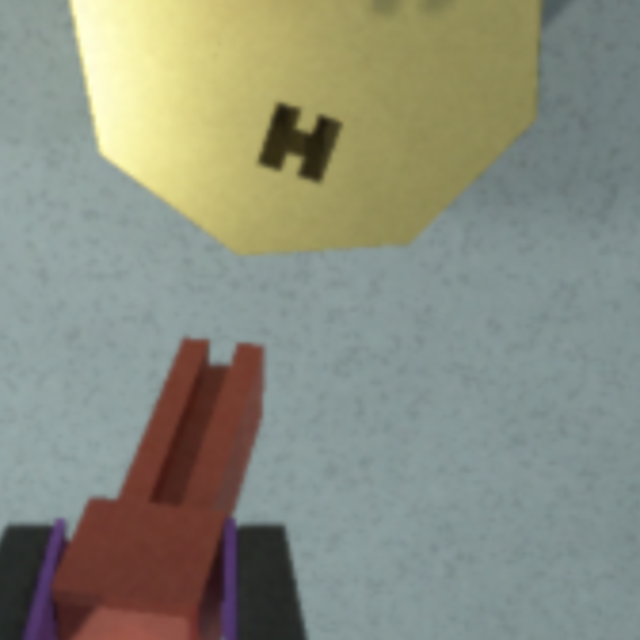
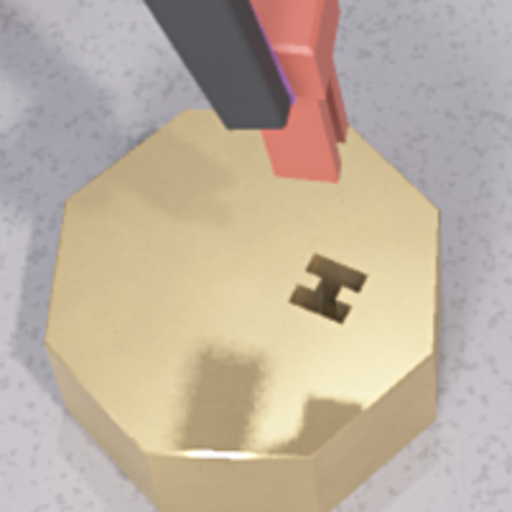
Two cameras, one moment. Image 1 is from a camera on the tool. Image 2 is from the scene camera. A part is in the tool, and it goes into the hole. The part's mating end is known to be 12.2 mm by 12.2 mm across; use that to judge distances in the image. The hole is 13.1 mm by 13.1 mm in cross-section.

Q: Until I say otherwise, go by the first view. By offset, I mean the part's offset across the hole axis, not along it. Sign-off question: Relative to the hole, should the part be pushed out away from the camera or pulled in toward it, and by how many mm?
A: In toward the camera, 3.1 mm
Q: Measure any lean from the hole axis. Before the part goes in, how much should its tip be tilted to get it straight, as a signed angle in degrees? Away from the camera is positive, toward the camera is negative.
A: -2°
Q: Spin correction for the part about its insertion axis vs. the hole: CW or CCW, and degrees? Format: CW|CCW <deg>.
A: CW 17
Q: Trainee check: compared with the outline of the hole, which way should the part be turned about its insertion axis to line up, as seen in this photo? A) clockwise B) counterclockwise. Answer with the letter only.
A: A
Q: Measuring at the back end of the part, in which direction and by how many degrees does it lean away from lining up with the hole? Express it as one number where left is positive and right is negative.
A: +7°
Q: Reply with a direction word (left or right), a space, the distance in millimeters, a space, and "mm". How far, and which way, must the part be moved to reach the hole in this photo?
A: right 8.6 mm
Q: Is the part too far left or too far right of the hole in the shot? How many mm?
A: Left, 8.6 mm
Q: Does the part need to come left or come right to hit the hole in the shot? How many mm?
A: Right, 8.6 mm
